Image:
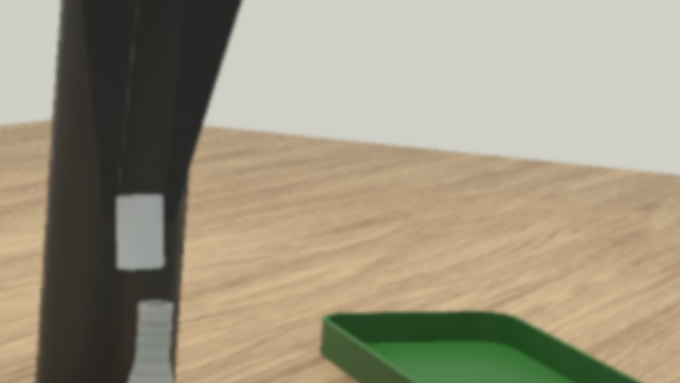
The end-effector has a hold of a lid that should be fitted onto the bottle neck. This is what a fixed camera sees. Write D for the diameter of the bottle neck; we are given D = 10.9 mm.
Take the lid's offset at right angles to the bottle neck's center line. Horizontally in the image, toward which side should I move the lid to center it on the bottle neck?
The right.

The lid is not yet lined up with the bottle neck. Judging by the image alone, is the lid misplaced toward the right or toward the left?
Toward the left

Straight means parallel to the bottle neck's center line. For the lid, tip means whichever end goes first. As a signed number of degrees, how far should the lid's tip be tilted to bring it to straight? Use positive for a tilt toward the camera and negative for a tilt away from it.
-5°

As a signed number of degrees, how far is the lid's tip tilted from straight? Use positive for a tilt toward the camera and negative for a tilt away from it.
+5°

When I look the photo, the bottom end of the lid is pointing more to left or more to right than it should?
right
